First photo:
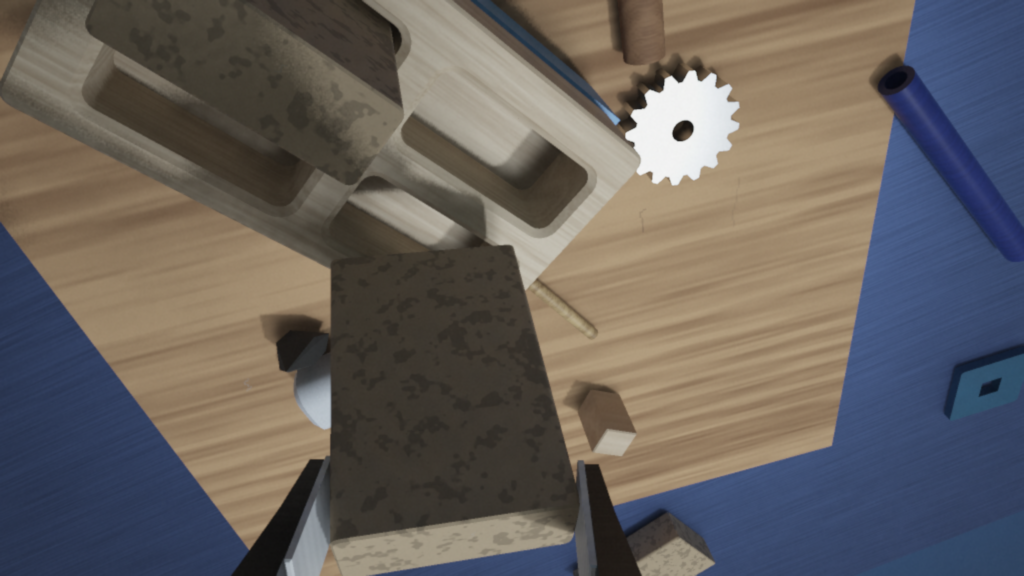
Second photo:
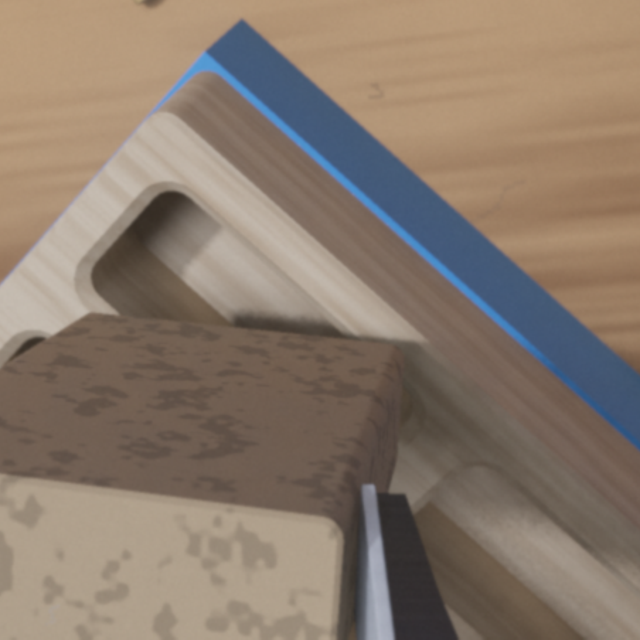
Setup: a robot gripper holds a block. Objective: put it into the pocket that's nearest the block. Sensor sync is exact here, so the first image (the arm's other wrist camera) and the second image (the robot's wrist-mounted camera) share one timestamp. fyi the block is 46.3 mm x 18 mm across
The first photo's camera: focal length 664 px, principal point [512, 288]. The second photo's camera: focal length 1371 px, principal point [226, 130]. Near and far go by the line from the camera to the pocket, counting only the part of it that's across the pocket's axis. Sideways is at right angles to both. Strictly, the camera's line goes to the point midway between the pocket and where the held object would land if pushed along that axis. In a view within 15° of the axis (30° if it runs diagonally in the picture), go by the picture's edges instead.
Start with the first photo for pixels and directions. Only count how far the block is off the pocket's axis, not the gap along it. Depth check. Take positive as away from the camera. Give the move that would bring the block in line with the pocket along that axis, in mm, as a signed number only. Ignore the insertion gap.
+1
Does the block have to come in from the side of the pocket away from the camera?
No
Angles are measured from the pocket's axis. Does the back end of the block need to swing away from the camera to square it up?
No
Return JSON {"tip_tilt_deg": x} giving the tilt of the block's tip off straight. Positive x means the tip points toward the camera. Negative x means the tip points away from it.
{"tip_tilt_deg": 12}
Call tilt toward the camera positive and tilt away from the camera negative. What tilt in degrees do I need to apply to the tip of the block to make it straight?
-12°
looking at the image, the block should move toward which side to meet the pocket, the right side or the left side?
the right side
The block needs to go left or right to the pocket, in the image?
Right
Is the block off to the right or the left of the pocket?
It's off to the left.
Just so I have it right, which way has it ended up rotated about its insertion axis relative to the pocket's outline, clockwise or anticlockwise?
Anticlockwise
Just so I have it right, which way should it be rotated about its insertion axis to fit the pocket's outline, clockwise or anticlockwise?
Clockwise
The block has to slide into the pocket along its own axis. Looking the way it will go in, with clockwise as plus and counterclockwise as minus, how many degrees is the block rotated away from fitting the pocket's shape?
-39°
